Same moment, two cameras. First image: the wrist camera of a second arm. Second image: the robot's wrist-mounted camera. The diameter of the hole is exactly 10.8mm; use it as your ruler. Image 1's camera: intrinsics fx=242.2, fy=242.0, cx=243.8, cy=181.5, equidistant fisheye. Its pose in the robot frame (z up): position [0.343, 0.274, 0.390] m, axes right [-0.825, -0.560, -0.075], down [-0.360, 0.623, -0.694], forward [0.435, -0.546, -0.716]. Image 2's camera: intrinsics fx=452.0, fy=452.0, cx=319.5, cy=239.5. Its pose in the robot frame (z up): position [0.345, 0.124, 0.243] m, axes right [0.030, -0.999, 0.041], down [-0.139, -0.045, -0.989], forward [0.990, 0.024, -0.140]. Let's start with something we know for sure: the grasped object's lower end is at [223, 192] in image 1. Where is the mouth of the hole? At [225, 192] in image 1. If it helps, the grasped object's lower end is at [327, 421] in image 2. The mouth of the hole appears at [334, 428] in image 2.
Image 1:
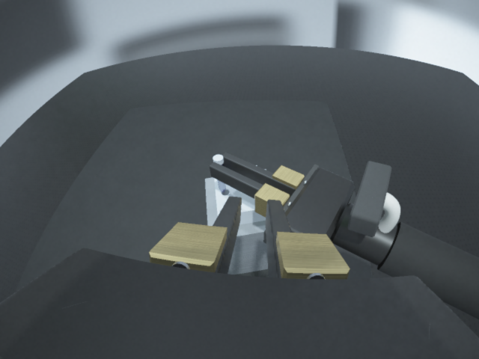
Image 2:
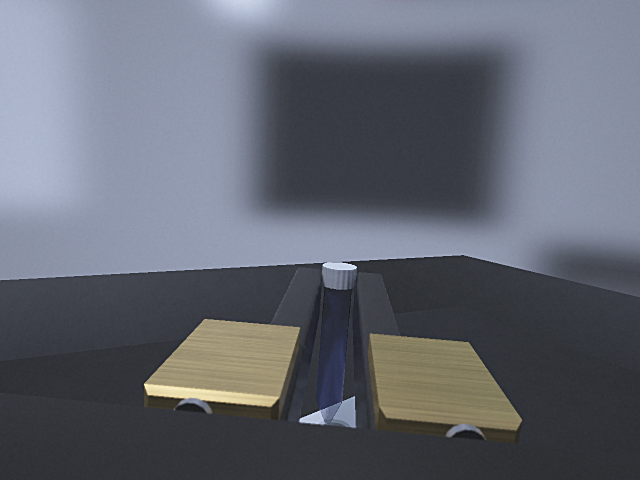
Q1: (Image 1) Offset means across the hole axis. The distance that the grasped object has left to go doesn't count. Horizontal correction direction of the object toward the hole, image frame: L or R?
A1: R
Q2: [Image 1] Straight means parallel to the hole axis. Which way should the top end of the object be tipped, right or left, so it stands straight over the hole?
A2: It should be tipped left.
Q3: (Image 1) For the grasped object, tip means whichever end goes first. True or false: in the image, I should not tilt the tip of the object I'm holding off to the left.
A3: True
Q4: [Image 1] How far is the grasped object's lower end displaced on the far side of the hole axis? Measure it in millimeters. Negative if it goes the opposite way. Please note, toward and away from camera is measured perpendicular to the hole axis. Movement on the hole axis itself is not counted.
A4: -0.5
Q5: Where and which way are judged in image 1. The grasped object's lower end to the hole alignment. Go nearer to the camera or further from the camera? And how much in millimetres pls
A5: Further, 0.5 mm
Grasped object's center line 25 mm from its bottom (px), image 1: [221, 178]
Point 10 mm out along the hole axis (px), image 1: [224, 186]
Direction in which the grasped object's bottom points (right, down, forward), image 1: [0.04, 0.70, 0.71]
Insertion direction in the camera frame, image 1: [0.08, 0.69, 0.72]
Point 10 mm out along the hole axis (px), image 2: [335, 402]
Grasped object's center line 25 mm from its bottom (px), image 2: [332, 358]
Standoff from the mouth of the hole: 1.5 mm
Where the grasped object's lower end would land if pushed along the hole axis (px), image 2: [327, 425]
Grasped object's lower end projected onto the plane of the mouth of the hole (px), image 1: [223, 192]
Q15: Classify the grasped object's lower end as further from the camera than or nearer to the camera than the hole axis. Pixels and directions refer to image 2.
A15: Further
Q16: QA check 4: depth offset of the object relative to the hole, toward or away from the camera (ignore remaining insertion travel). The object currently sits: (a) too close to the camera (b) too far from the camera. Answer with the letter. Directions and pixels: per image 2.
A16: b
